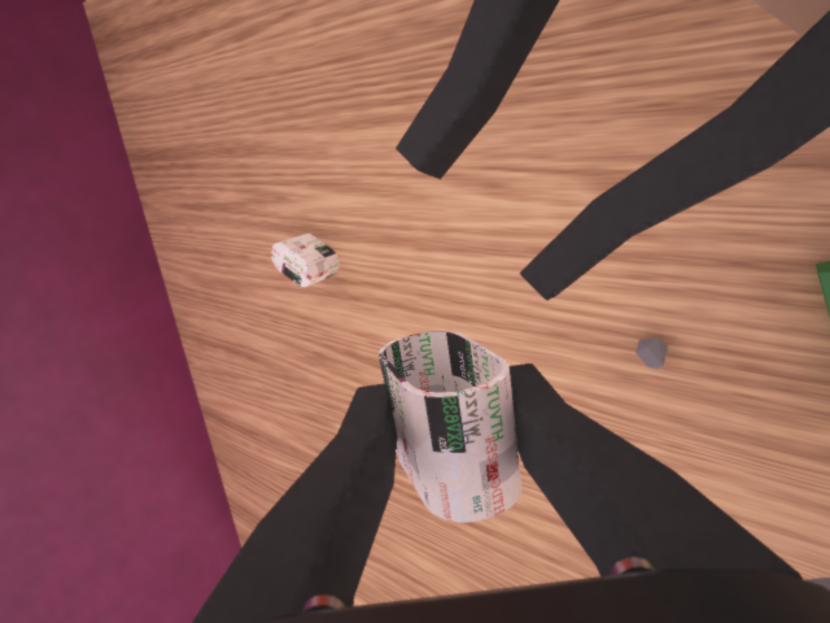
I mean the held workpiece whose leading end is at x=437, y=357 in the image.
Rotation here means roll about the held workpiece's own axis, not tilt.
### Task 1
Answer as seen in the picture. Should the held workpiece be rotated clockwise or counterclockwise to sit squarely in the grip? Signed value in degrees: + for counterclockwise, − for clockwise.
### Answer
-19
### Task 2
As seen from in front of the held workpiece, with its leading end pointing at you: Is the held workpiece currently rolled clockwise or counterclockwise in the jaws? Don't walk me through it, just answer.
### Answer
counterclockwise
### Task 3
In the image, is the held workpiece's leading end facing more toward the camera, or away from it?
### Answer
toward
